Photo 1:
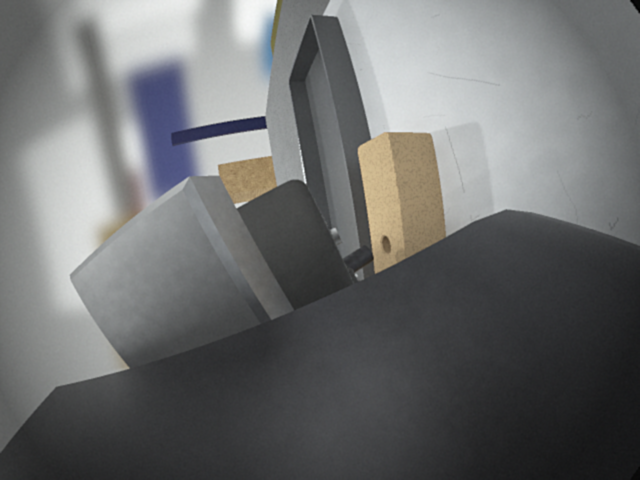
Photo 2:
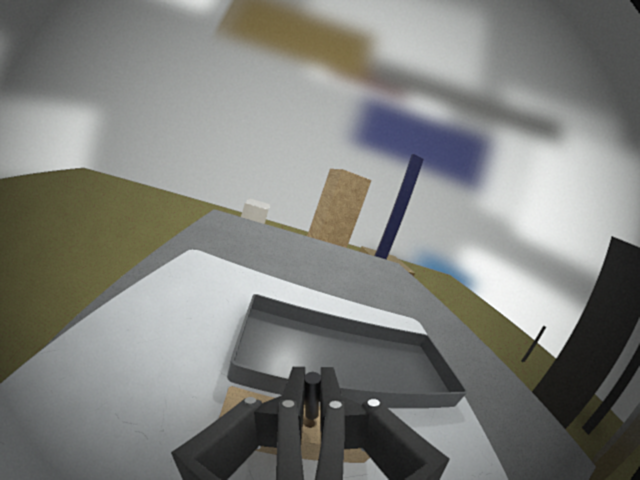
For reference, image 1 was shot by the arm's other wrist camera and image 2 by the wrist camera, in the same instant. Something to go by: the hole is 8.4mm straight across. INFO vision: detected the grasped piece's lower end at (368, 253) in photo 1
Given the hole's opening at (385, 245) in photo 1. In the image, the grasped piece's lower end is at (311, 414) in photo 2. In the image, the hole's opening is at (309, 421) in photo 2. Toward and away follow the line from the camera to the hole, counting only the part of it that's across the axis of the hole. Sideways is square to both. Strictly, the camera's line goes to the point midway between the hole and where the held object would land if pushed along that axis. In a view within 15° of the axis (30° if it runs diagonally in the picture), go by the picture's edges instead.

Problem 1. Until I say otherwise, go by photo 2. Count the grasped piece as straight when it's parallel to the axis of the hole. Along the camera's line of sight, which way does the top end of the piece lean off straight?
Toward the camera
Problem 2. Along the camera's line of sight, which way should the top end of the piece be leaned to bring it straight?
Away from the camera
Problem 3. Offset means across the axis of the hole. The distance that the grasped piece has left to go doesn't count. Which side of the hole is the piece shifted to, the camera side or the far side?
The camera side, 1.3 mm.
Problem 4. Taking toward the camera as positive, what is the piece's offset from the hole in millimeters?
1.3 mm
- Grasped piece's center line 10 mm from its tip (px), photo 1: (350, 264)
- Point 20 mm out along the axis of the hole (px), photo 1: (345, 254)
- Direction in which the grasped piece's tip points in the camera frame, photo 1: [0.85, -0.49, 0.20]
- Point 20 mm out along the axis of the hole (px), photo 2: (320, 404)
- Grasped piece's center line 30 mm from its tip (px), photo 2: (312, 383)
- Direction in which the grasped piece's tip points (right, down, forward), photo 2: [0.00, 0.95, 0.31]
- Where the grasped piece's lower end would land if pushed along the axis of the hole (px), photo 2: (306, 422)
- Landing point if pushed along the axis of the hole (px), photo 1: (386, 248)
